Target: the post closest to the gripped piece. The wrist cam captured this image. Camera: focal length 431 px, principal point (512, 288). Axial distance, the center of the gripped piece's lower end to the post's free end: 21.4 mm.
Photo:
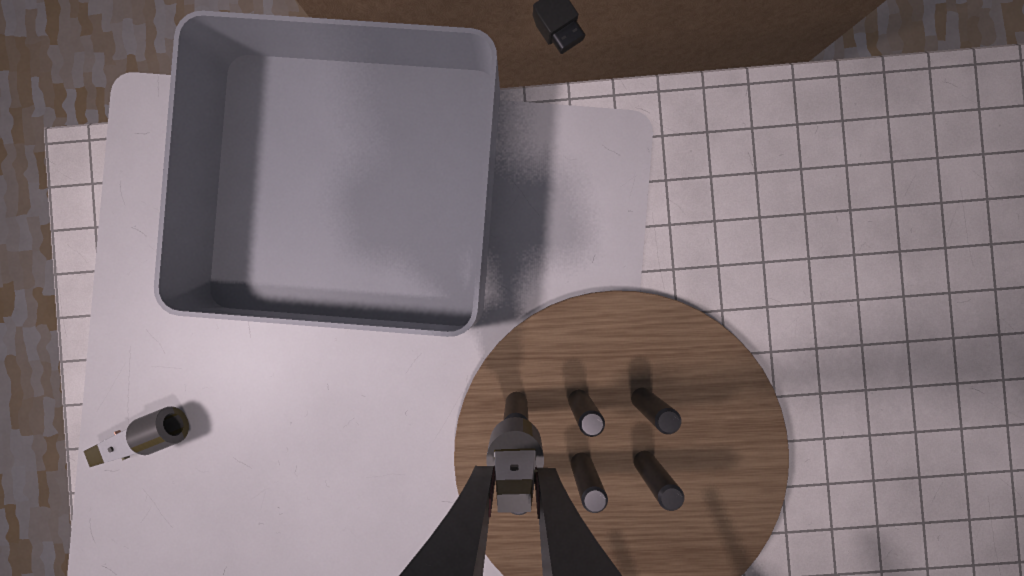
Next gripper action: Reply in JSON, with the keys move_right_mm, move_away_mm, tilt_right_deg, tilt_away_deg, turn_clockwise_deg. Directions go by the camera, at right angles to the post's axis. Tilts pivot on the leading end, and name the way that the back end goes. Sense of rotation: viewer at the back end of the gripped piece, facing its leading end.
{"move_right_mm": 0.0, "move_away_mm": 0.0, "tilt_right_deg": 0, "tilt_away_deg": 0, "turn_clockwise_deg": 0}
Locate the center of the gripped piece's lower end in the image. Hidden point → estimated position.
(515, 442)
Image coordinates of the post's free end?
(515, 426)
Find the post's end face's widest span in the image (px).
21 px
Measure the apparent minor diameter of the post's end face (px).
21 px
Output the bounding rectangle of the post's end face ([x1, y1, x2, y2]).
[505, 416, 526, 437]
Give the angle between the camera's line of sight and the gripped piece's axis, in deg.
19 deg
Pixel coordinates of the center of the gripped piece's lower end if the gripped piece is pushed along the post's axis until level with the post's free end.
(515, 426)
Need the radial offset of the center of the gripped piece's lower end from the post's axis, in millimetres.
0.0 mm
